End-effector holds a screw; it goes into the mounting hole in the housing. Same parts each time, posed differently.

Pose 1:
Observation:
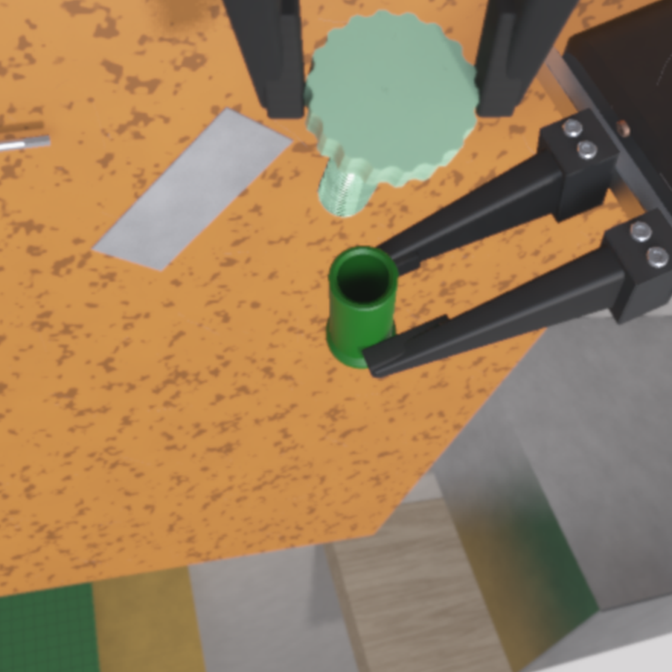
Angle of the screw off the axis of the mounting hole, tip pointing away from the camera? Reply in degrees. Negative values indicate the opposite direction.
12
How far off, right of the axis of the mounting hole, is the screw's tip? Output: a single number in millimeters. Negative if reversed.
-5
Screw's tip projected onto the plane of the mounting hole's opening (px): (343, 249)
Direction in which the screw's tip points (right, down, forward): [-0.14, 0.34, 0.93]

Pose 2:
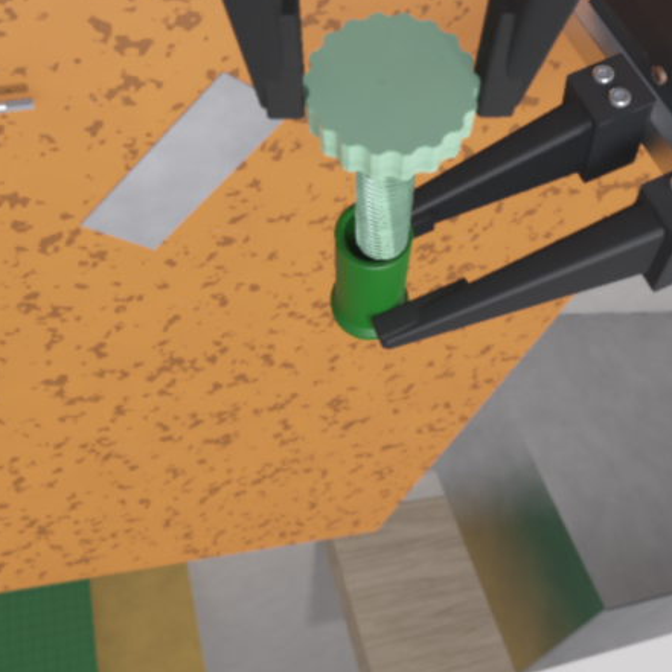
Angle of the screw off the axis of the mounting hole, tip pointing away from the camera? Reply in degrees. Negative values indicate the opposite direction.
2
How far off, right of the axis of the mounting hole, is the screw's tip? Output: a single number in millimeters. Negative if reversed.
2
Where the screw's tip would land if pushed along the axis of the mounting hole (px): (381, 238)
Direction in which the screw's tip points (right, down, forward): [0.01, 0.52, 0.85]

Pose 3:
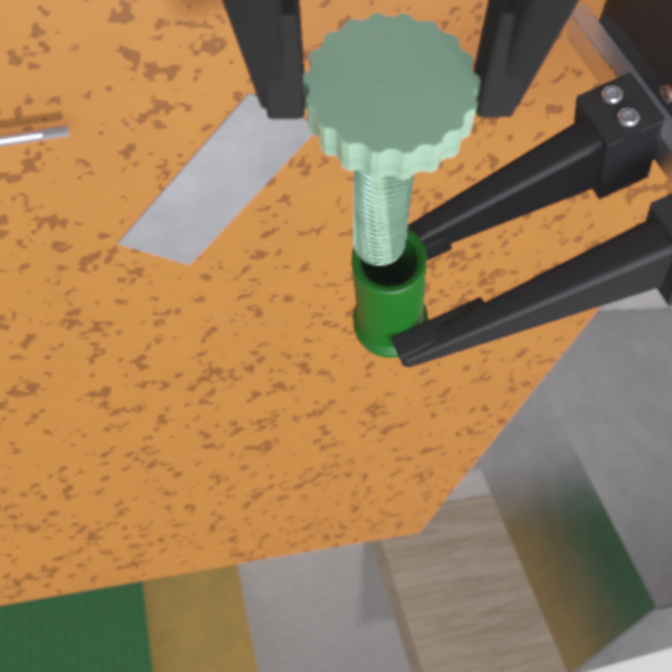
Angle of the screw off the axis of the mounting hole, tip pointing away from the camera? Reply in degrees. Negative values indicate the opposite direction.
0
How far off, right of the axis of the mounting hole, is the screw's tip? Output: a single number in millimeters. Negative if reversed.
-2
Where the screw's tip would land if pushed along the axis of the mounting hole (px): (380, 264)
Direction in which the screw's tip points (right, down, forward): [0.00, 0.54, 0.84]

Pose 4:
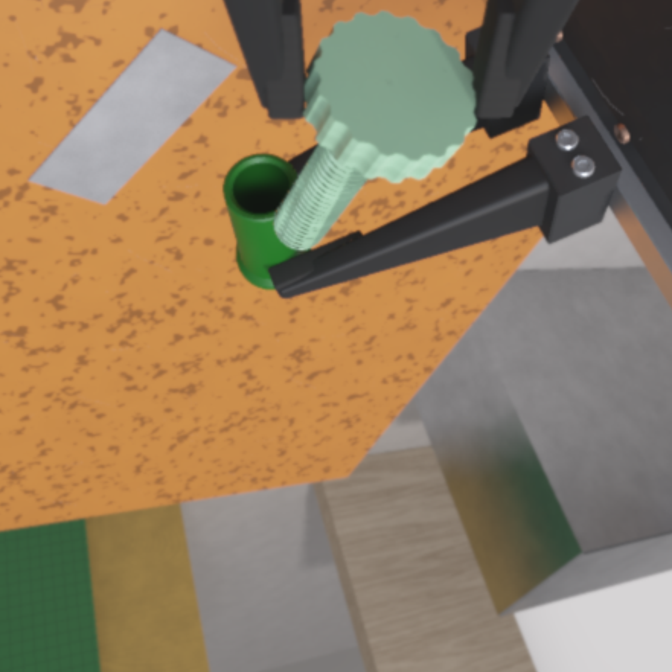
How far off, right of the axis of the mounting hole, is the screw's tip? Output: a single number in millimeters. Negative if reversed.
7
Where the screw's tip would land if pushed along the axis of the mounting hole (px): (299, 233)
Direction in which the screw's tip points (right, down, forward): [-0.32, 0.47, 0.82]

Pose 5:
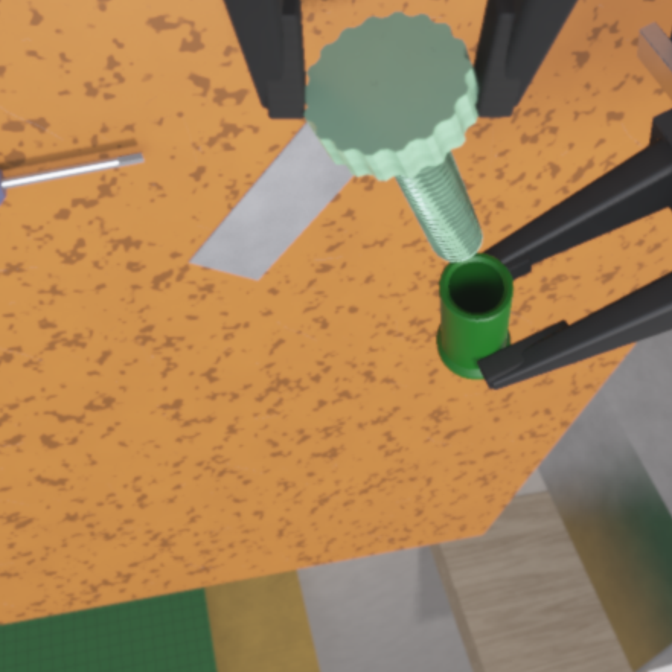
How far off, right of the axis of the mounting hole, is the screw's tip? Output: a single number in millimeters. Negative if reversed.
-5
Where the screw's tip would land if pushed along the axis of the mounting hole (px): (457, 279)
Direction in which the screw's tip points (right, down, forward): [0.30, 0.53, 0.79]

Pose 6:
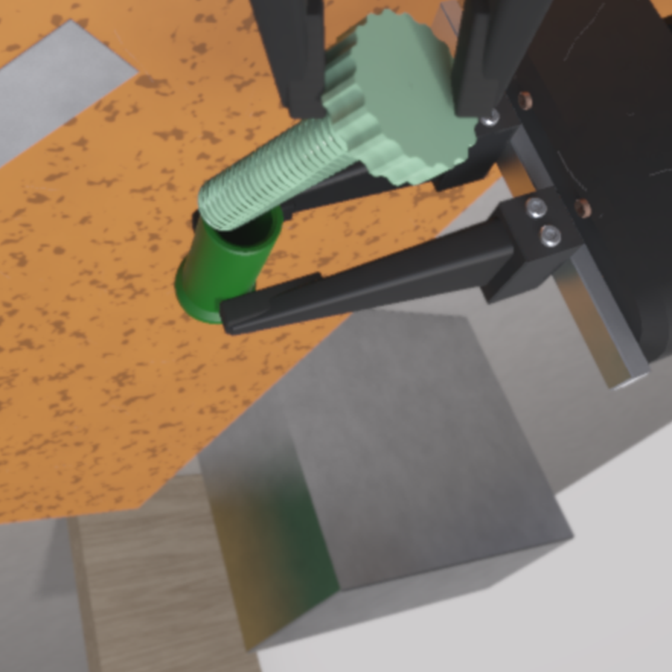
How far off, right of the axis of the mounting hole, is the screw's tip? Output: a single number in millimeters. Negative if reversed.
-6
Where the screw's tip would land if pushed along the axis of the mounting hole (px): (216, 214)
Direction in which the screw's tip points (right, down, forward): [-0.64, 0.38, 0.67]

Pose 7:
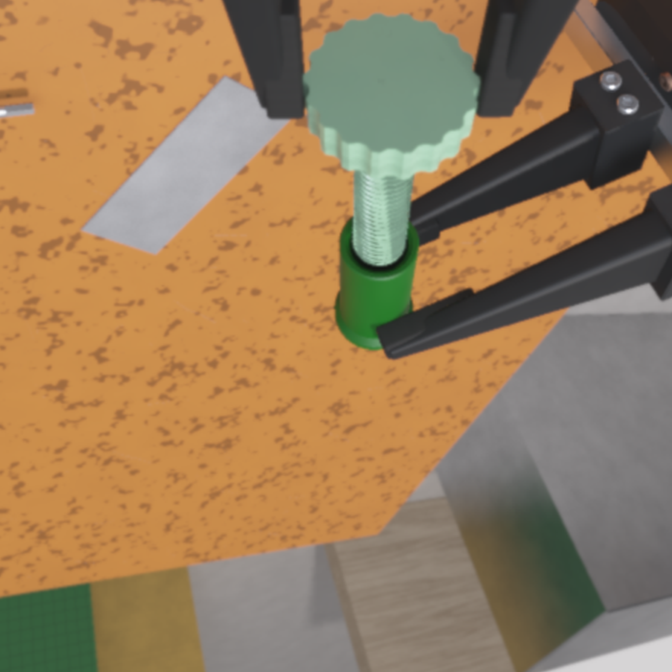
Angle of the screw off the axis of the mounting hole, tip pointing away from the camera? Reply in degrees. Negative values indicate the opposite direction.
0
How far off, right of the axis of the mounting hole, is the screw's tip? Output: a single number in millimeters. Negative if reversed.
0
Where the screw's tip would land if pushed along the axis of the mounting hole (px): (379, 242)
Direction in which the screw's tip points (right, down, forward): [0.00, 0.54, 0.84]

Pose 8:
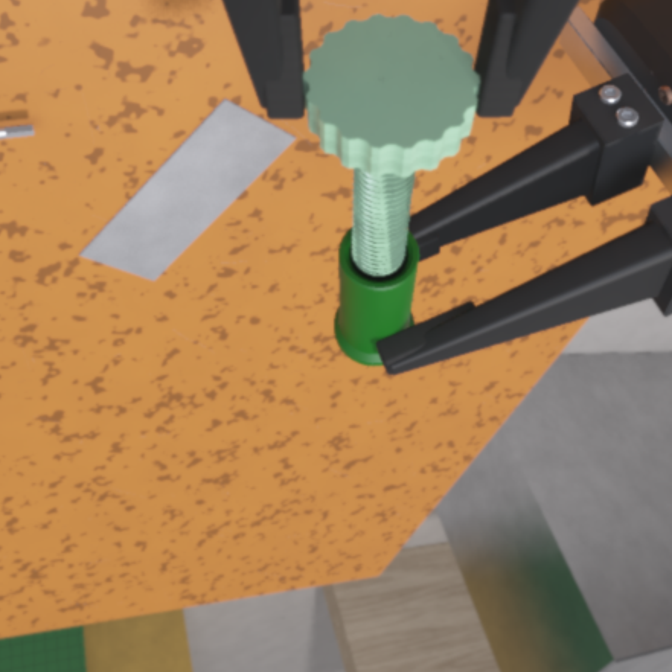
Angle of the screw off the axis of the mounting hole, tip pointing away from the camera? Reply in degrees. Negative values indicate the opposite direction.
0
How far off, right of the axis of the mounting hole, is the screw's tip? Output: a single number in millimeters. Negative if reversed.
0
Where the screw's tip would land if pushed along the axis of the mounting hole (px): (378, 252)
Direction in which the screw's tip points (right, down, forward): [0.00, 0.59, 0.81]
